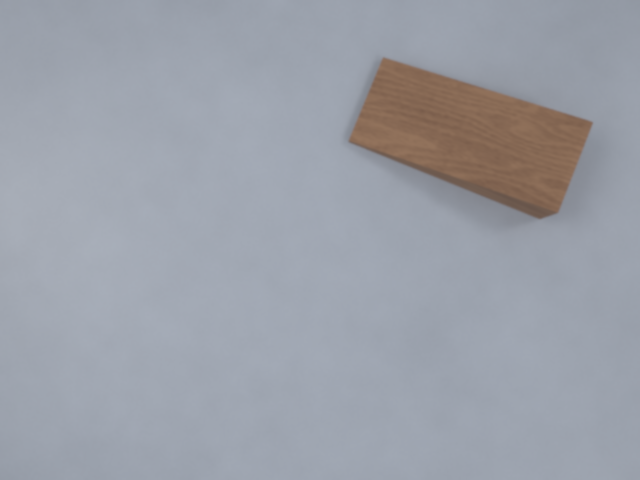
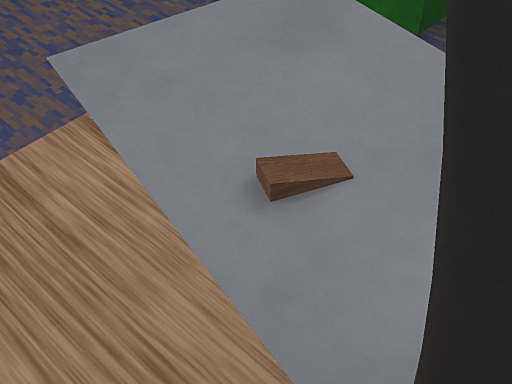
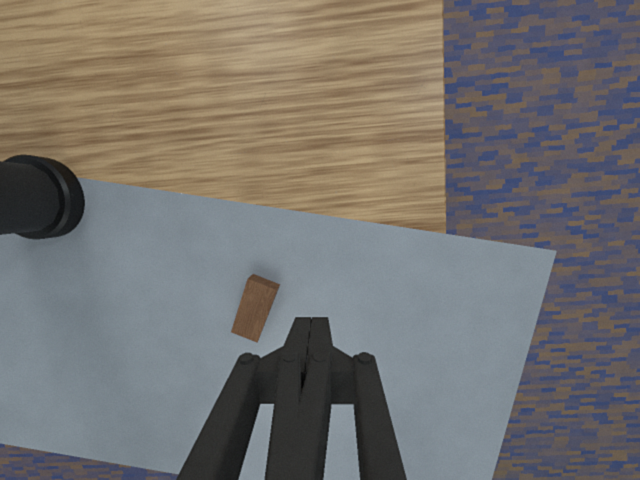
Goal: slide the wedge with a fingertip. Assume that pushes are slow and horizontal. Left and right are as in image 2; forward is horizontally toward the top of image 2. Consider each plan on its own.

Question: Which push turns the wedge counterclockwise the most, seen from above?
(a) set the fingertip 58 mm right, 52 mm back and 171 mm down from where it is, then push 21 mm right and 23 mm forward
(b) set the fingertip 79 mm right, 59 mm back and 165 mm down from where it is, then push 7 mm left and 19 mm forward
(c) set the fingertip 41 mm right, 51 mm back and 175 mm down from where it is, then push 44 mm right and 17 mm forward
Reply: (c)

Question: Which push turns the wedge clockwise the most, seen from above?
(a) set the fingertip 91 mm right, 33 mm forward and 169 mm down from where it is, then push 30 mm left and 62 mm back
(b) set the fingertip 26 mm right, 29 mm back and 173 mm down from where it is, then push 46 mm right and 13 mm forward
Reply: (b)

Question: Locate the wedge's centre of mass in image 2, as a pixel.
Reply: (294, 174)
